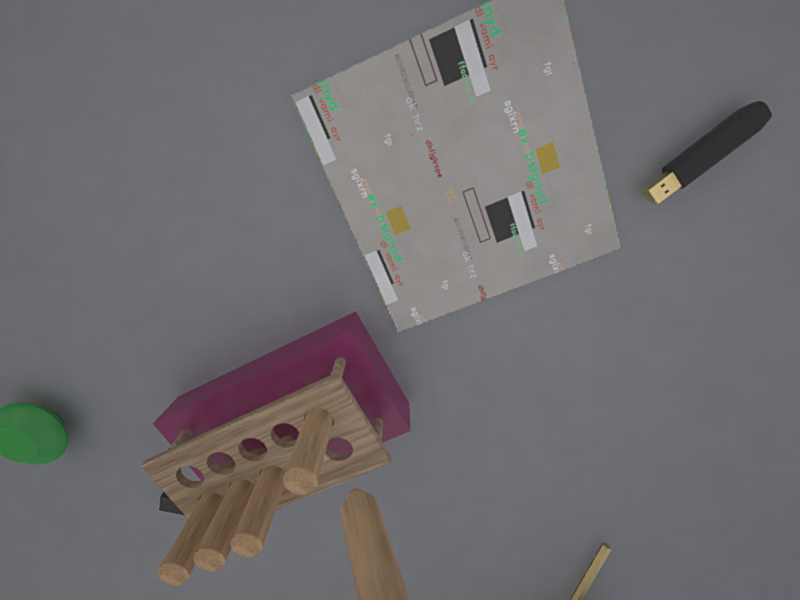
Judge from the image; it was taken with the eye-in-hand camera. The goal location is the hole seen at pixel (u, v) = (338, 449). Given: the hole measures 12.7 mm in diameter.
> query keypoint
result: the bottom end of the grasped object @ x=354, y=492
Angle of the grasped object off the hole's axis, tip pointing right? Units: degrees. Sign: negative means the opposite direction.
-16
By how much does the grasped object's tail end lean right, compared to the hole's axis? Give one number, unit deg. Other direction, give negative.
16
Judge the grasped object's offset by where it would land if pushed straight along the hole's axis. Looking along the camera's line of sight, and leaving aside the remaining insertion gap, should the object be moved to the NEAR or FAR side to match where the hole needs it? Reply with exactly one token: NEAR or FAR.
FAR
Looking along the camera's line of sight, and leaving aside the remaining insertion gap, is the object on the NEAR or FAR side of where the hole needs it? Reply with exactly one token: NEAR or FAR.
NEAR
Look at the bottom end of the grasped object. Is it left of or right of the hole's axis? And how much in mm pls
right, 8.8 mm
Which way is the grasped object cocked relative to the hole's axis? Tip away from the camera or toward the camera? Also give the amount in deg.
away, 7°
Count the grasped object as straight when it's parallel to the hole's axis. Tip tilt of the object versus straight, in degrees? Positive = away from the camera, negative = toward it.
+7°
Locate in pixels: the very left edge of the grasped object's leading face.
x=349, y=492
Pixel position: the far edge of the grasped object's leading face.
x=354, y=497
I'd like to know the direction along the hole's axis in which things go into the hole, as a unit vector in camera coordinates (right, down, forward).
[0.00, -0.34, 0.94]
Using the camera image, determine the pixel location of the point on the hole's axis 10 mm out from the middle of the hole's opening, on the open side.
x=335, y=466
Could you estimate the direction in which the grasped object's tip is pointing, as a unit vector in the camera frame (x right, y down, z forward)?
[-0.29, -0.26, 0.92]
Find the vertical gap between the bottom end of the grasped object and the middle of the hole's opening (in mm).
40.3 mm
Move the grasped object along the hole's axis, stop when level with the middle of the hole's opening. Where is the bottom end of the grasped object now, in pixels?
x=364, y=417
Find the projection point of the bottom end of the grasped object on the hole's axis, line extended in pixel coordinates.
x=321, y=530
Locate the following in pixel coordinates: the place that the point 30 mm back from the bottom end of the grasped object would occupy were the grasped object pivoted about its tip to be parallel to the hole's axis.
x=342, y=585
